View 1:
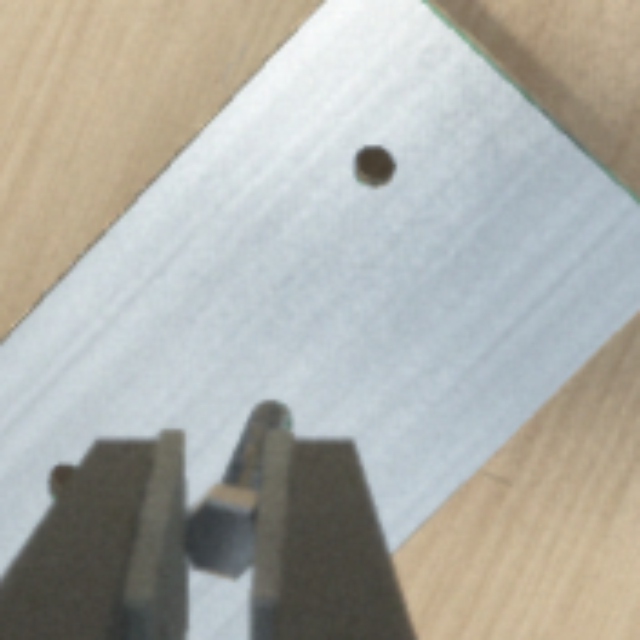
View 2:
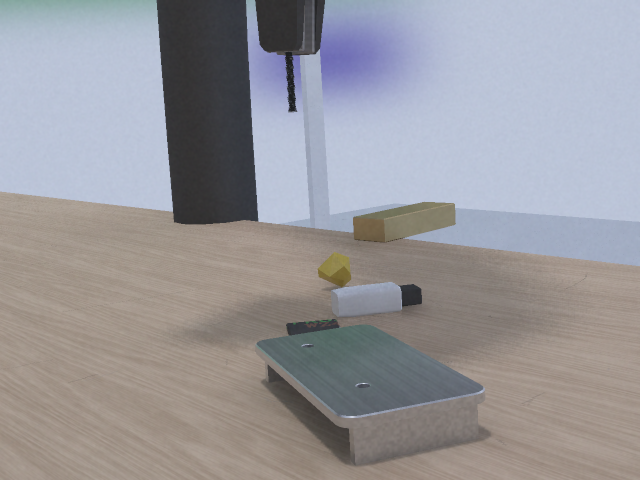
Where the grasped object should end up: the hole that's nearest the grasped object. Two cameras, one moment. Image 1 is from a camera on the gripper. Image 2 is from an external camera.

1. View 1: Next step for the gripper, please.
It's lined up and straight, so guide it straight in.
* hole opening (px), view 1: (373, 166)
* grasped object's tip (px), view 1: (271, 419)
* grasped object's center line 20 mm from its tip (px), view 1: (226, 528)
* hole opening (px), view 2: (308, 345)
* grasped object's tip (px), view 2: (292, 112)
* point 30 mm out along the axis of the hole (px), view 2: (302, 253)
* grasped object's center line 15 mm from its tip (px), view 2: (289, 62)
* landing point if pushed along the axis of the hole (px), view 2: (308, 345)
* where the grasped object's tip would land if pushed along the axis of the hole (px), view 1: (374, 166)
